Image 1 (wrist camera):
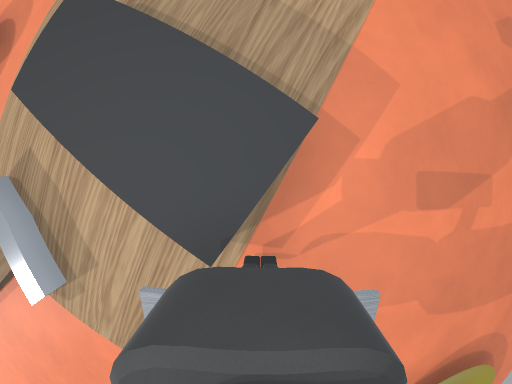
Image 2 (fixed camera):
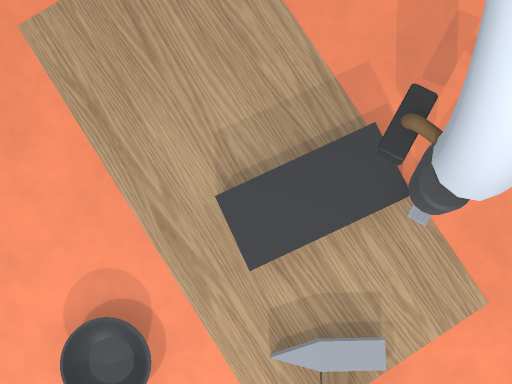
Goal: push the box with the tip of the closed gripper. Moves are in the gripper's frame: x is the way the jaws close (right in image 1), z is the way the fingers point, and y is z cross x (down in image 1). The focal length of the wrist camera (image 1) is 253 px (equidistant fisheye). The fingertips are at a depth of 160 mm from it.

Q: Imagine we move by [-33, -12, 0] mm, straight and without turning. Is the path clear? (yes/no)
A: no
